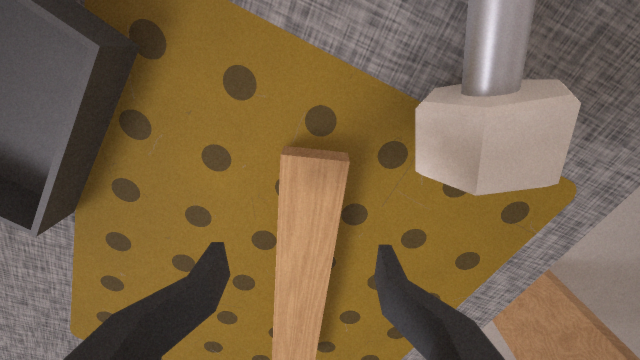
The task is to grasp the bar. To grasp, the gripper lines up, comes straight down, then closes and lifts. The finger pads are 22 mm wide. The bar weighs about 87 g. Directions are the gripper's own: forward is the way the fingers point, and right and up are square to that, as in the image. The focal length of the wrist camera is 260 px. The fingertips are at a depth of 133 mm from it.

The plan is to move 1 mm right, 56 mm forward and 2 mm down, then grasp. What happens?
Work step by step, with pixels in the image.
Open fingertips: (255, 204) and (363, 205)
Their height above the table: 8 mm
Way in: clear.
The fingers overlap it by 8 mm from their tips.
Width at the pads: 44 mm
Once gripped, the pads press on it about 5° from head-on.
Weight: about 87 g
Center of mass: (302, 276), 71 mm horizontally from the middle of where it's gripped
The pads can hold that.
Answer: It's held firmly, and lifts cleanly.

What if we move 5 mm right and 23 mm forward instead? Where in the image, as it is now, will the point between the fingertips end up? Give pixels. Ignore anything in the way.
(313, 232)

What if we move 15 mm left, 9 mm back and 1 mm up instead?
(268, 271)
